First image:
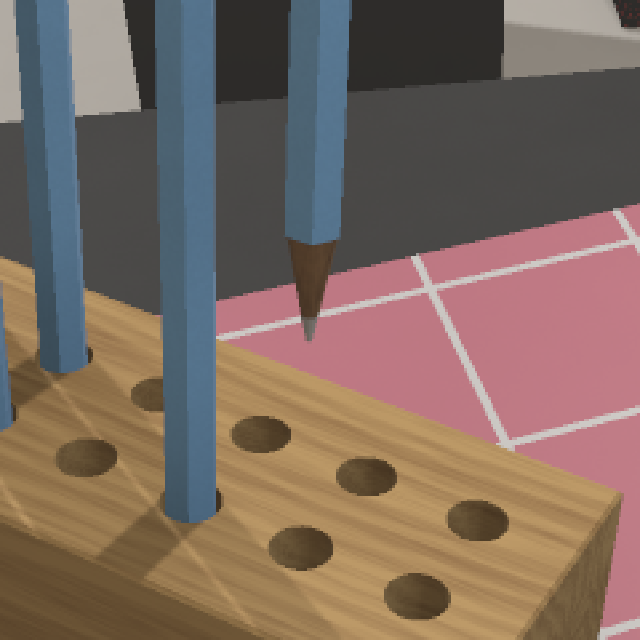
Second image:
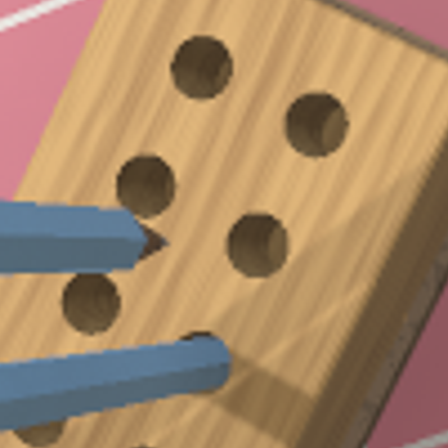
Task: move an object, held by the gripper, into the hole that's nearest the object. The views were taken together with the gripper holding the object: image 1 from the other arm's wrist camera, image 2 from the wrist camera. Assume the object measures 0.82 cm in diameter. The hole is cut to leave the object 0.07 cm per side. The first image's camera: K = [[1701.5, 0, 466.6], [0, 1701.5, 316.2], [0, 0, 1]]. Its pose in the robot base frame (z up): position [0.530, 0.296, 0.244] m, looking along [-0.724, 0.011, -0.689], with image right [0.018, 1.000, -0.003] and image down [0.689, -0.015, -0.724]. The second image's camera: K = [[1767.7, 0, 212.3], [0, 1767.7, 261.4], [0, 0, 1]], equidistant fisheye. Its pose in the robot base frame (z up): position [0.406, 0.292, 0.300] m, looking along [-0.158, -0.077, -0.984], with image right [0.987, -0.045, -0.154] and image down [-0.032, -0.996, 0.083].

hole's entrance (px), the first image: [301, 547]
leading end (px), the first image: [308, 340]
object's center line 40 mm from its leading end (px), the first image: [318, 71]
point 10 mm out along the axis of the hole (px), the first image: [303, 495]
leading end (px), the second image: [166, 242]
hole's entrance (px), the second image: [257, 245]
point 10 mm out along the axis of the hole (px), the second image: [236, 244]
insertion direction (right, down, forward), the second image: [0.32, 0.00, 0.95]
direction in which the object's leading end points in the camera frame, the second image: [0.32, 0.00, 0.95]
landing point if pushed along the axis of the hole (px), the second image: [252, 245]
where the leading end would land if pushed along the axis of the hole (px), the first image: [301, 544]
